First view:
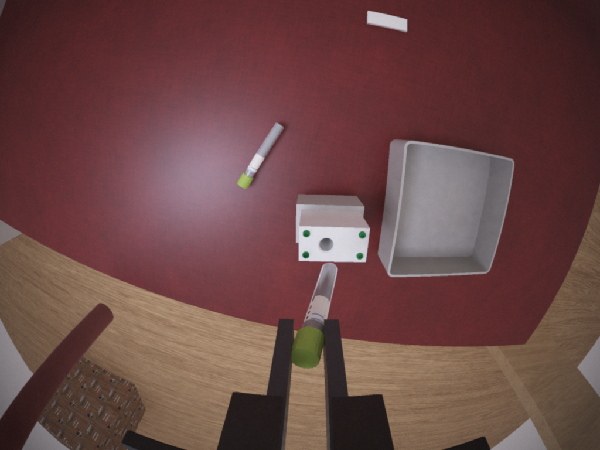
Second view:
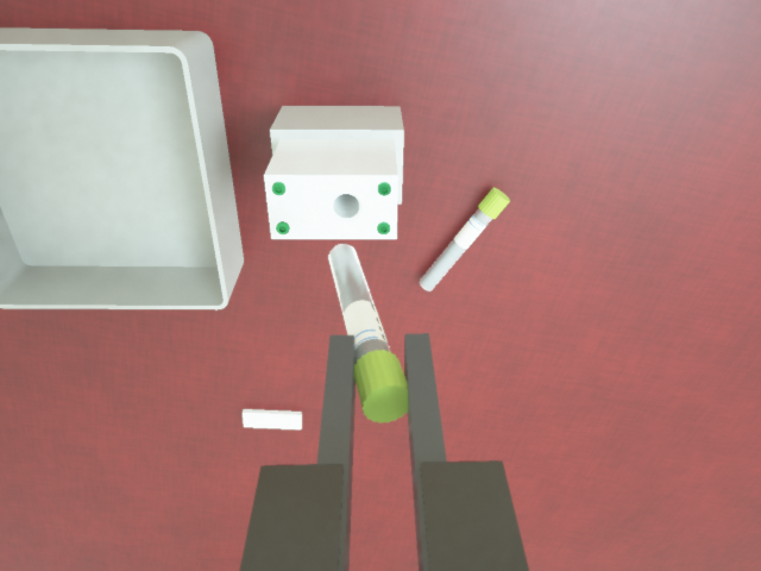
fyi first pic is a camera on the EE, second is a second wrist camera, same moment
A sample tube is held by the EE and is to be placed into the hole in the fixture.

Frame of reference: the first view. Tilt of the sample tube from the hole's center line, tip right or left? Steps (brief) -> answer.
Tip at x=329, y=268
50 mm back along its center line: x=315, y=319
If it were straight, that would be at x=336, y=320
The difference has a component of 20.5 px left
At about 2.14 px/mm, that's 20.5 / 2.14 = 9.6 mm
Its rear end leans asin(9.6 / 50) = 11° that way, so its tip points right
So: right

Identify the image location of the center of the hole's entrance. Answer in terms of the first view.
x=326, y=245

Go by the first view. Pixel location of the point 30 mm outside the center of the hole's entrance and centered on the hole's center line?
x=329, y=263

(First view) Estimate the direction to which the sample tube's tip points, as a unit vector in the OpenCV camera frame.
[0.23, -0.33, 0.91]

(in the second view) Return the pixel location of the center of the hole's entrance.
x=346, y=207

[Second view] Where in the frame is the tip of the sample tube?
x=342, y=255

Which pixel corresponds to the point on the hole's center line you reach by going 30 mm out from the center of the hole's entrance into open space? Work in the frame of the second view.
x=342, y=242

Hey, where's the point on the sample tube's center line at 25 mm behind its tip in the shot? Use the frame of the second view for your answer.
x=353, y=292

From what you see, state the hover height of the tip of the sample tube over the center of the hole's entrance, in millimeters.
38.2

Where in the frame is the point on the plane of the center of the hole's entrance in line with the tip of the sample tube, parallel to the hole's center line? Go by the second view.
x=346, y=209

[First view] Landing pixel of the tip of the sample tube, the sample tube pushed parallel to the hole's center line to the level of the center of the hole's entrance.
x=326, y=244

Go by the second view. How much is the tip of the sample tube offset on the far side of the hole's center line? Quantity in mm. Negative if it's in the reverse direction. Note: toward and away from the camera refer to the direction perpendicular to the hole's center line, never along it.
0.8
